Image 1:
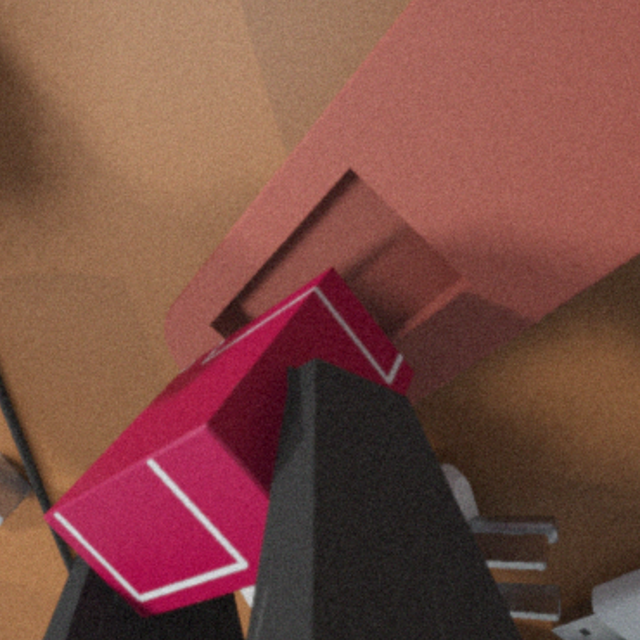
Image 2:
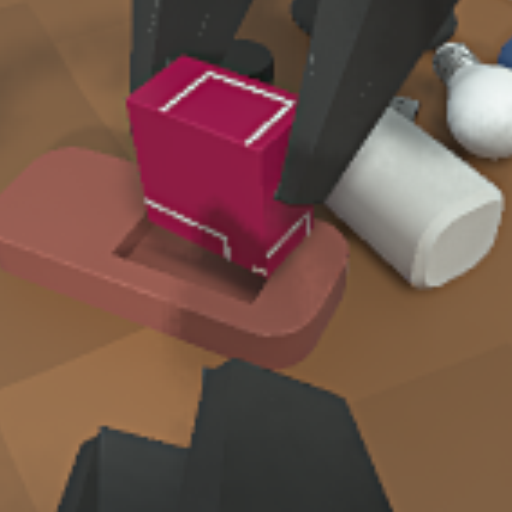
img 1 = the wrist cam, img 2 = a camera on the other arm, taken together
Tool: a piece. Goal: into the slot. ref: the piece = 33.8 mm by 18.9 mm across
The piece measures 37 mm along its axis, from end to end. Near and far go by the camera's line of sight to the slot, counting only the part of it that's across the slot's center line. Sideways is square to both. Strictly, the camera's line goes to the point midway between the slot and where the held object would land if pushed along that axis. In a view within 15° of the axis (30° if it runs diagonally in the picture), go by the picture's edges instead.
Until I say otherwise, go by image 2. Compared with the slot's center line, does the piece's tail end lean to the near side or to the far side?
near side

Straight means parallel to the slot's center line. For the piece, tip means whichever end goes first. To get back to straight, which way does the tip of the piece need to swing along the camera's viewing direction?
Toward the camera

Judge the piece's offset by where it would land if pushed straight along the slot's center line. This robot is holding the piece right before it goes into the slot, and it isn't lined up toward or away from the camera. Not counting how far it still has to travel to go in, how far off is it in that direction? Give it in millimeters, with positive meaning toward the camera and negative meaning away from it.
+1.9 mm

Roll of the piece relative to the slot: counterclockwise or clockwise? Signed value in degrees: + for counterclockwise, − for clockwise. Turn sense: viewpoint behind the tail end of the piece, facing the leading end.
-9.2

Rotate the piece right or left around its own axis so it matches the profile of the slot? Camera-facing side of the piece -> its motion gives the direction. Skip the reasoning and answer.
right

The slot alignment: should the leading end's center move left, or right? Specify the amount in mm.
6.9 mm left

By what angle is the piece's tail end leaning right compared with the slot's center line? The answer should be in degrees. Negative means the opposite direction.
-2.3

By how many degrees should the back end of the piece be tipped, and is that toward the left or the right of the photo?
2.3°, toward the right.

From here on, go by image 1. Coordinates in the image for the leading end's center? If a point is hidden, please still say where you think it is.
(290, 369)

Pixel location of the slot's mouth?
(326, 307)

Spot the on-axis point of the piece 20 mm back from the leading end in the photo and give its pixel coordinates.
(233, 448)

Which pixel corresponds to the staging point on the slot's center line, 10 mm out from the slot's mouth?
(304, 341)

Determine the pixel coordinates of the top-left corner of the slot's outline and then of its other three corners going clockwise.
(349, 167), (472, 285), (308, 412), (209, 325)

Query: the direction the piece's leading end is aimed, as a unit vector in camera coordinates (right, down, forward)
[0.40, -0.55, 0.74]

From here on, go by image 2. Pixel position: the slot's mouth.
(202, 246)

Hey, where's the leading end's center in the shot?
(230, 224)

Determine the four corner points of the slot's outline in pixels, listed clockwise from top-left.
(159, 196), (294, 240), (252, 304), (110, 254)

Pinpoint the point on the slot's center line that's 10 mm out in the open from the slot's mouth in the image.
(200, 216)

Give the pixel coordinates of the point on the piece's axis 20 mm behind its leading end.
(224, 159)

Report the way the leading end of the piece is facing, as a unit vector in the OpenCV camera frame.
[0.06, 0.57, 0.82]

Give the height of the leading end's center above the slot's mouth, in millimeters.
8.5

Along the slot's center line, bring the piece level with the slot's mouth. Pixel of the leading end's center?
(231, 250)

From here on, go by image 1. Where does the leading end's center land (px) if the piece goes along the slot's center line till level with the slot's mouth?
(308, 339)

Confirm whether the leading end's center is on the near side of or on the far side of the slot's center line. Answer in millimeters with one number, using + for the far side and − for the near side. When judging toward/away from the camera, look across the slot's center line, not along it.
7.2

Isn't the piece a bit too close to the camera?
No
